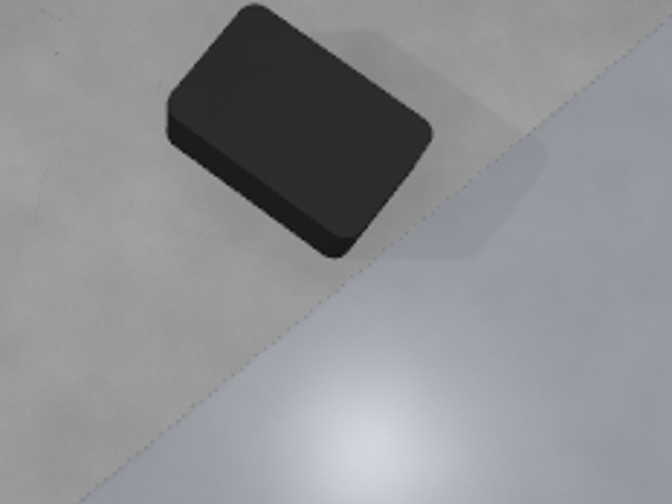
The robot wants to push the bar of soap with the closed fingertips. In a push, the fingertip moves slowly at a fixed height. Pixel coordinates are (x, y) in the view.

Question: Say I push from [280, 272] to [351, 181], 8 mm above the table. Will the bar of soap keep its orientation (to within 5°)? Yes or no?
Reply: No

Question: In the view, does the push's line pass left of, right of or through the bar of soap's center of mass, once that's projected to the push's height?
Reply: Right of it

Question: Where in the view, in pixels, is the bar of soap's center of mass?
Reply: [294, 132]

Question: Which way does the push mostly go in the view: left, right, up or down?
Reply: up
